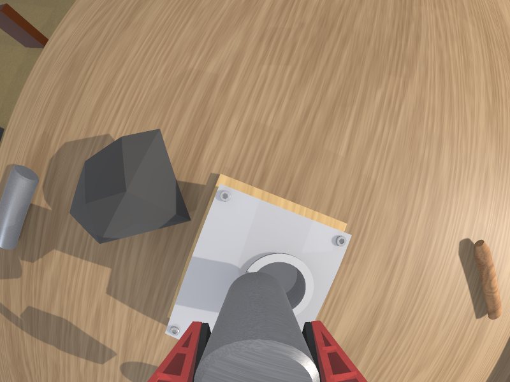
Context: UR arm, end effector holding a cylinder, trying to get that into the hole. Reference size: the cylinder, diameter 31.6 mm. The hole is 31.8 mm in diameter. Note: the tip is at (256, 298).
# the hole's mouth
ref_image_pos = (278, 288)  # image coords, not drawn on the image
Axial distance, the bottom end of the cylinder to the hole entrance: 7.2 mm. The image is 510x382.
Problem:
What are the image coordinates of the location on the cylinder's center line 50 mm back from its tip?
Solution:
(256, 341)
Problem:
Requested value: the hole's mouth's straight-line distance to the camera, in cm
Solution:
14.5 cm
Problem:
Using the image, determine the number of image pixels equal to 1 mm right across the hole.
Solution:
1.8
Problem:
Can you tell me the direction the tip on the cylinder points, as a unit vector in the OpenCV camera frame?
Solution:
[0.00, 0.11, 0.99]
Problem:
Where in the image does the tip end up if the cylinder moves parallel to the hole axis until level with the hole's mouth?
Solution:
(256, 294)
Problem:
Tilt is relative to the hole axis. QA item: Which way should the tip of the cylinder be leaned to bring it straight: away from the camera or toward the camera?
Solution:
The tip should be leaned 3° toward the camera.
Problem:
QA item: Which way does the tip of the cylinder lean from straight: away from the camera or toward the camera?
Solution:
The tip leans 3° away from the camera.
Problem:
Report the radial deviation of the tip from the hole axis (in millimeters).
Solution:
12.9 mm
